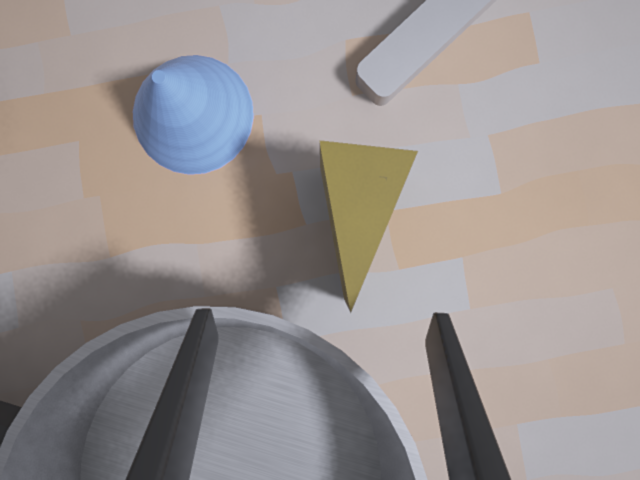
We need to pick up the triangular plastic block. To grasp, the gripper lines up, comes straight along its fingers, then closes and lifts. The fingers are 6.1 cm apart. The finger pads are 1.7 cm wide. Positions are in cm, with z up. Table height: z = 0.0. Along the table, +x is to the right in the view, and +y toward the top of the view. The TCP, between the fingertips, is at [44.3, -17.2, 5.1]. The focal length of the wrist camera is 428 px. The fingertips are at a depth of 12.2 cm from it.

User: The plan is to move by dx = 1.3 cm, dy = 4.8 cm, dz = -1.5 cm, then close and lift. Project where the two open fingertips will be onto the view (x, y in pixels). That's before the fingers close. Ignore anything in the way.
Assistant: [268, 165] and [456, 168]

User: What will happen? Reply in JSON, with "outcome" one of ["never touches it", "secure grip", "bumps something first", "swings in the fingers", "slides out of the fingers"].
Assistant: {"outcome": "secure grip"}

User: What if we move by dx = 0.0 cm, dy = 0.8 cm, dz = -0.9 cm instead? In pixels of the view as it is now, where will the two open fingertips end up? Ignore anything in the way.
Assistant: [222, 292] and [421, 295]

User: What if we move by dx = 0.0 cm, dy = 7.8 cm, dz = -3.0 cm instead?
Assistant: [238, 93] and [406, 95]

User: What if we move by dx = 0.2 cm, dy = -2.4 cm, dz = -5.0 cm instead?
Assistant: [250, 363] and [402, 366]
